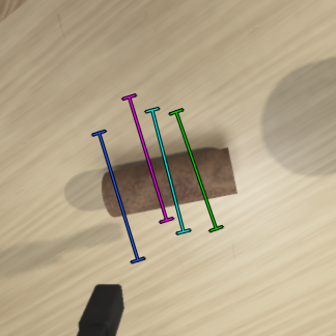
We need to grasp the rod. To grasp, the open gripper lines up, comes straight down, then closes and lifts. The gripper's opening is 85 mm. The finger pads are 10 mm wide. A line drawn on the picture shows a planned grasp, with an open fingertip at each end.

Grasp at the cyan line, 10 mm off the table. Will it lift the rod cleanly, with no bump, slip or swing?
Yes
